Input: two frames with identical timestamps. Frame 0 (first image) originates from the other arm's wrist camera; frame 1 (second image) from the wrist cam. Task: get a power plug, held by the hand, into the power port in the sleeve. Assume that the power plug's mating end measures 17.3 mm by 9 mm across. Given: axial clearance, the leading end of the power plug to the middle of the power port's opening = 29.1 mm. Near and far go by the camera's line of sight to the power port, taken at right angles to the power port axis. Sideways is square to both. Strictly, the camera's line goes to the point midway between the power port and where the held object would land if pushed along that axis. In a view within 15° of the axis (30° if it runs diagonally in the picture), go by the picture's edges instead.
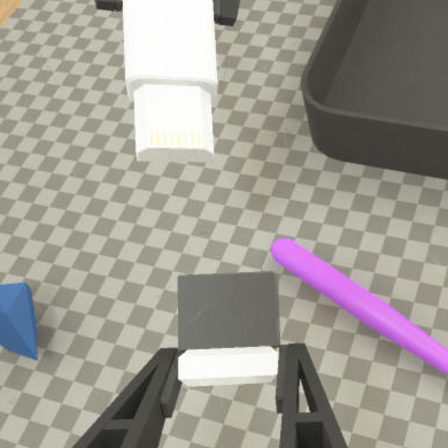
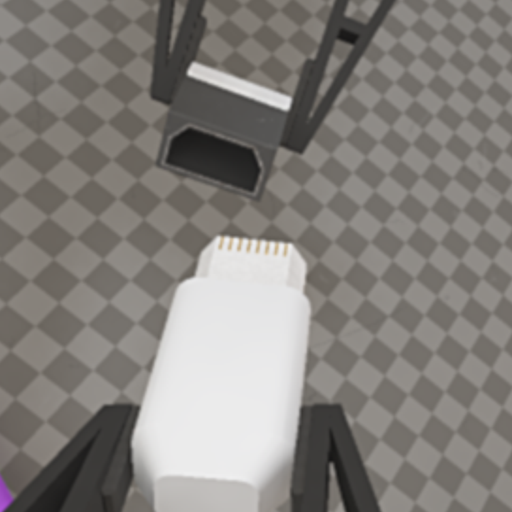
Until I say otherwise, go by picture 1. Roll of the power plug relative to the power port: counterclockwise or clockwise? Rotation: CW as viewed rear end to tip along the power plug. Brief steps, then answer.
Across its tip, its midline runs from (136, 154) to (213, 156)
Matched to the power port, that would run from (138, 158) to (213, 152)
So it's rolled about 14° counterclockwise
Final answer: counterclockwise
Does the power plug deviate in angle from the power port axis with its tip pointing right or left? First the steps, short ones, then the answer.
Tip at (175, 155)
30 mm back along its center line: (169, 35)
If it were straight, that would be at (174, 35)
The difference has a component of 4.5 px left
At about 4.34 px/mm, that's 4.5 / 4.34 = 1.0 mm
Its rear end leans asin(1.0 / 30) = 2° that way, so its tip points right
Final answer: right
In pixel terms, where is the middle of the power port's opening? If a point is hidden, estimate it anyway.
(230, 277)
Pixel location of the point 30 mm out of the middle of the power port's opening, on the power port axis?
(227, 150)
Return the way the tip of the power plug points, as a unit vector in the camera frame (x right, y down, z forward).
[0.08, 0.99, -0.14]
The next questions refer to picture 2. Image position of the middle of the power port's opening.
(215, 158)
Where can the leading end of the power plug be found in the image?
(254, 261)
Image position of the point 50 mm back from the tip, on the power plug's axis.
(209, 487)
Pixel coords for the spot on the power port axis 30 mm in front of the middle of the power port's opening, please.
(182, 245)
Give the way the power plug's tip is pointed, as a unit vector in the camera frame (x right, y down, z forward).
[0.00, -0.63, 0.78]
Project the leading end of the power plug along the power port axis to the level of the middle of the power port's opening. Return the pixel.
(276, 176)
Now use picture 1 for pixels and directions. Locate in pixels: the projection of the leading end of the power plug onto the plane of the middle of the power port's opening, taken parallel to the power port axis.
(177, 279)
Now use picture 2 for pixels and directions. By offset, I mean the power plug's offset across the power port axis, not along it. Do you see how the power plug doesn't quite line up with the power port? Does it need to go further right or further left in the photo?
It needs to go further left.
